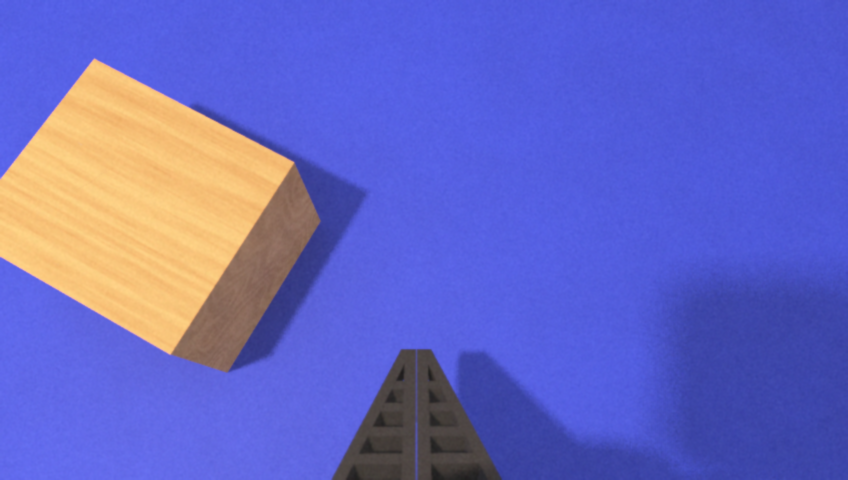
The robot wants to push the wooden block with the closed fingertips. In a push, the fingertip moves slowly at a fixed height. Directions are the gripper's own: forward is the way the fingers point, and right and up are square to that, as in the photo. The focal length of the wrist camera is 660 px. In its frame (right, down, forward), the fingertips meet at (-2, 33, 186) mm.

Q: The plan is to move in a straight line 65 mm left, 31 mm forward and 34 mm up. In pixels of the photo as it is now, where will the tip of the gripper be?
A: (198, 202)

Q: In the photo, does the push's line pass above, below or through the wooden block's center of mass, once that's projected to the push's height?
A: Above it

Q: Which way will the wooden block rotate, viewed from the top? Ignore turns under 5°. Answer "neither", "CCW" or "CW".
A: CCW
